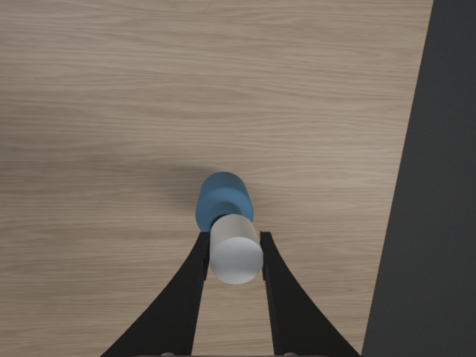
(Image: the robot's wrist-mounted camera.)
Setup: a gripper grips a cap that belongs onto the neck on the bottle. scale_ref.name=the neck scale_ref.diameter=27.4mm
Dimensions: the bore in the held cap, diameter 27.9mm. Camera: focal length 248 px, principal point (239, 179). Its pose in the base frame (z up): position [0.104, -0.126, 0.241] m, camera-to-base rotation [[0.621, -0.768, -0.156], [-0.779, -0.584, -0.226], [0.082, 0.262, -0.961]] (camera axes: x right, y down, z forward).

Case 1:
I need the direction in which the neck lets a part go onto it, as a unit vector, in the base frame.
[0.00, 0.00, -1.00]
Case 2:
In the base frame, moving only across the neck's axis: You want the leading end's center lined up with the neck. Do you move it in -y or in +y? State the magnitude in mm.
3.3 mm +y
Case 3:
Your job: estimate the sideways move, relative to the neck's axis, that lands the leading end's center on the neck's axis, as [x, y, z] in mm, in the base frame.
[-3.3, 3.3, 0.0]
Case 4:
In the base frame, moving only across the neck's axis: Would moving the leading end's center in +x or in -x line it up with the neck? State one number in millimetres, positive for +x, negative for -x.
-3.3
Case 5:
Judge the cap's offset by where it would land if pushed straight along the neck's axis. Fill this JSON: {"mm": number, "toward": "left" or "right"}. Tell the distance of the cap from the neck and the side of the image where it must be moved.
{"mm": 4.6, "toward": "left"}
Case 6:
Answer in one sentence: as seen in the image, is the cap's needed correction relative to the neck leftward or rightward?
Its needed correction is leftward.
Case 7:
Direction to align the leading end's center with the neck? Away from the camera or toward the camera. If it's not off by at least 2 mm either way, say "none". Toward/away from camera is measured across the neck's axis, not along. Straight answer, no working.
none
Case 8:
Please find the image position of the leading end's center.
(232, 234)
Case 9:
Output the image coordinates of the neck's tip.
(225, 228)
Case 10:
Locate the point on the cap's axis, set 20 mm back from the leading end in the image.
(235, 251)
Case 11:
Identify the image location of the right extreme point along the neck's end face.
(243, 226)
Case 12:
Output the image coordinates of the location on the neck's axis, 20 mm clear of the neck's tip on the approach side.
(226, 242)
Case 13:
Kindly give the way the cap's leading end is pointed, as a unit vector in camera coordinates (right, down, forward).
[-0.10, -0.28, 0.95]
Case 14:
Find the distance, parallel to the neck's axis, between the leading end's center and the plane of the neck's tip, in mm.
10.9 mm
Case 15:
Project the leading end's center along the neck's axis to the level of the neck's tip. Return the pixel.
(232, 227)
